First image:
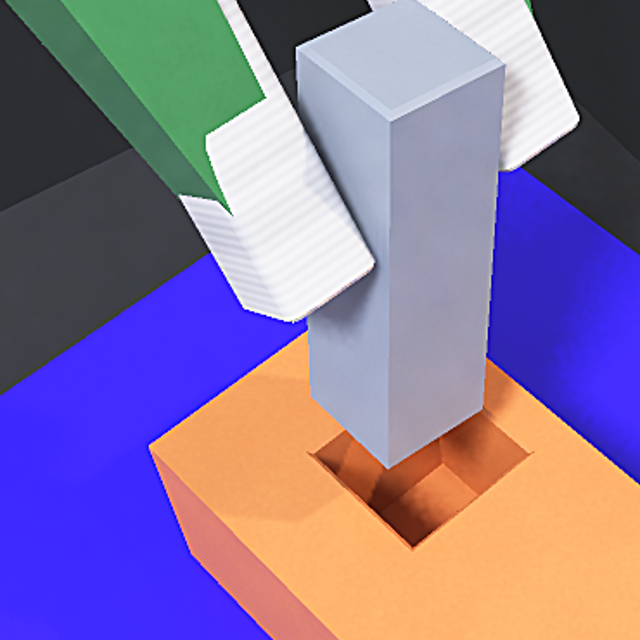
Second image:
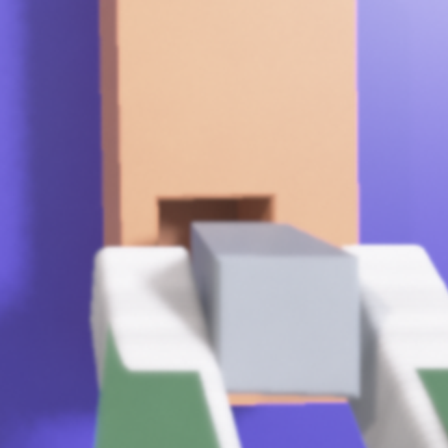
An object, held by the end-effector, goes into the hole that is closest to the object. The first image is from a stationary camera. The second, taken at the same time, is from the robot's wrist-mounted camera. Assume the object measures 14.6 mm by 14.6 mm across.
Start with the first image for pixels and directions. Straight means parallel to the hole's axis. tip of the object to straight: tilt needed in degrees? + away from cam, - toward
+5°
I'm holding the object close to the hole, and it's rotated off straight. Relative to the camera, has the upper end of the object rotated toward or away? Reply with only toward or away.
away
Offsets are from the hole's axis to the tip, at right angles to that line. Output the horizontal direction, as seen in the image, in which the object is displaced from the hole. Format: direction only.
left
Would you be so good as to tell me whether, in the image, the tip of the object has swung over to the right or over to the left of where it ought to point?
It has swung 7° over to the left.
